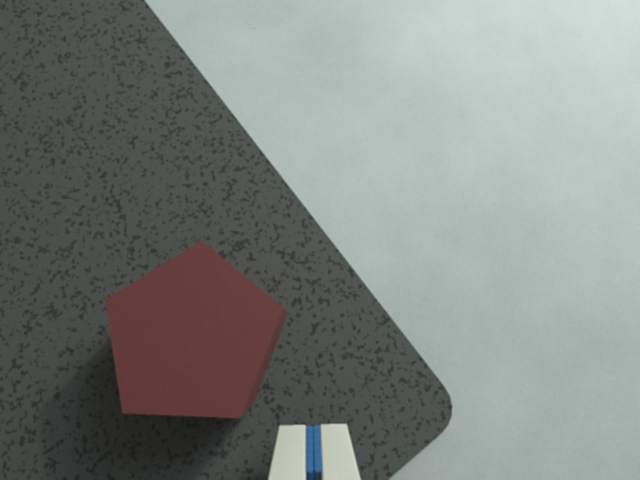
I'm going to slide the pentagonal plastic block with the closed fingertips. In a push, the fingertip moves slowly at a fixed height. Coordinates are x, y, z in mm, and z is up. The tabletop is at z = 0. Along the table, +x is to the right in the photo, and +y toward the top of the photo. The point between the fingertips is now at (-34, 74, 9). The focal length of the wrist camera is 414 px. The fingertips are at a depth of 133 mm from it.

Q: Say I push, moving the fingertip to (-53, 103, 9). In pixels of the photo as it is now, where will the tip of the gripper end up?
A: (257, 350)

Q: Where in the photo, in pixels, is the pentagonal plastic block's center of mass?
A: (202, 333)

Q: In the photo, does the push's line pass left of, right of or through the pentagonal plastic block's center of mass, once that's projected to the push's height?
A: Right of it

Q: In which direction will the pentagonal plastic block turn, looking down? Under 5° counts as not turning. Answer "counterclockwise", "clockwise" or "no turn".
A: counterclockwise
